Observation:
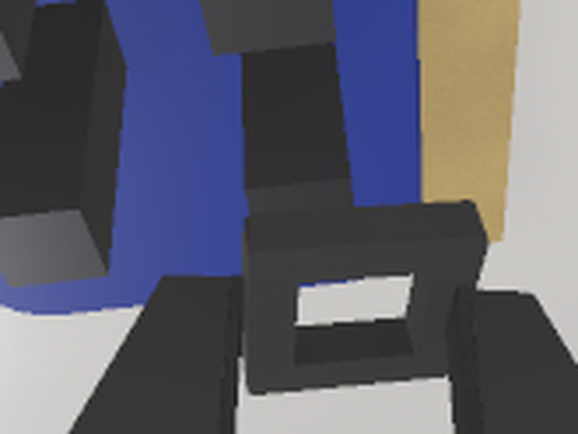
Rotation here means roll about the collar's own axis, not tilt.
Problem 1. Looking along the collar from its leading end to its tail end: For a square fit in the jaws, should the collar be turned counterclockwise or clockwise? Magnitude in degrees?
counterclockwise, 0.3°
